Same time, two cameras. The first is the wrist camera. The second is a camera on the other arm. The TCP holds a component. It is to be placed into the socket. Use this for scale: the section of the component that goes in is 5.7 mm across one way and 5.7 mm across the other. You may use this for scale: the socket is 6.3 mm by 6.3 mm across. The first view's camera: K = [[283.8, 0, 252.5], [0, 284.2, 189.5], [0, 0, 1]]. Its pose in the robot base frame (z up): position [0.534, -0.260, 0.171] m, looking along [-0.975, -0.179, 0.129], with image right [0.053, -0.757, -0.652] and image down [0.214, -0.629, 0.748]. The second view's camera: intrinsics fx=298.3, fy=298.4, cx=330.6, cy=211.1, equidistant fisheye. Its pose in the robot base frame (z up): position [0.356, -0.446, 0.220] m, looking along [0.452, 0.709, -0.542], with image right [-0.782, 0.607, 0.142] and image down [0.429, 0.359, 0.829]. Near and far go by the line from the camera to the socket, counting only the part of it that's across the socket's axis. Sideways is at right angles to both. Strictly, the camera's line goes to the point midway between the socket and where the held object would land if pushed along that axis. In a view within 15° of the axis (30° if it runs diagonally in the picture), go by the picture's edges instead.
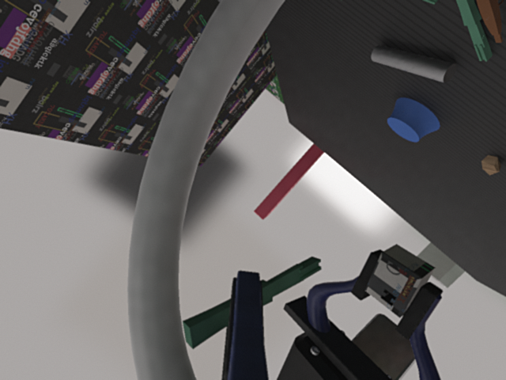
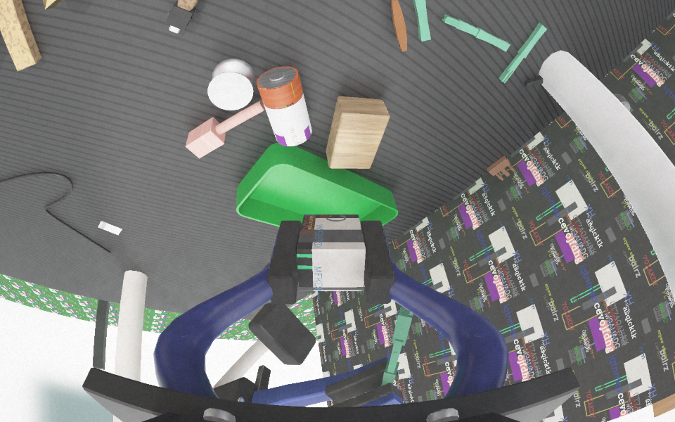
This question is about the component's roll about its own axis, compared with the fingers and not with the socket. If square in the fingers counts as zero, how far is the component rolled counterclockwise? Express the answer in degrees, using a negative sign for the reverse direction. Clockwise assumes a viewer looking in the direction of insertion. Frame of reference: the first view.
22
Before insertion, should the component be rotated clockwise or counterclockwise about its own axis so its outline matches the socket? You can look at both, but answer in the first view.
Clockwise
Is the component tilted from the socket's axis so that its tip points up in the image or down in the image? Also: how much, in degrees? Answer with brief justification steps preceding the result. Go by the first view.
Tip at (317, 262)
50 mm back along its center line: (240, 305)
If it were straight, that would be at (238, 300)
The difference has a component of 5.4 px down in the image
At about 2.53 px/mm, that's 5.4 / 2.53 = 2.1 mm
Its rear end leans asin(2.1 / 50) = 2° that way, so its tip points up in the image
So: Up, 2 degrees
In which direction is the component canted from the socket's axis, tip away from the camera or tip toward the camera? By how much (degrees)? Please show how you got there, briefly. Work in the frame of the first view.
If it were straight, the component would be seen about 47° from end-on
It's seen about 46° from end-on
Its rear end leans 47 - 46 = 1° toward the camera, so its tip points away from the camera
So: Away, 1 degree
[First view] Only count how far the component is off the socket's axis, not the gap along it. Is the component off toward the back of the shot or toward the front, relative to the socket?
Toward the back
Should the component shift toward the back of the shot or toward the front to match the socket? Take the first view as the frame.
Toward the front
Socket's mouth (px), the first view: (388, 297)
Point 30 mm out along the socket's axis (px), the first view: (352, 324)
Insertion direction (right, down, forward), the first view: [0.79, -0.17, 0.59]
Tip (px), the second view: (406, 312)
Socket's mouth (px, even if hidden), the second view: (325, 280)
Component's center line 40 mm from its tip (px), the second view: (390, 373)
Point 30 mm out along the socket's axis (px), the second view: (326, 341)
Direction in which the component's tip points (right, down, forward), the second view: [0.04, -0.93, -0.37]
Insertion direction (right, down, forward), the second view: [0.00, -0.93, -0.38]
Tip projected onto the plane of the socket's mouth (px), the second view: (413, 270)
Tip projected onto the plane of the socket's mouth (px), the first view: (340, 251)
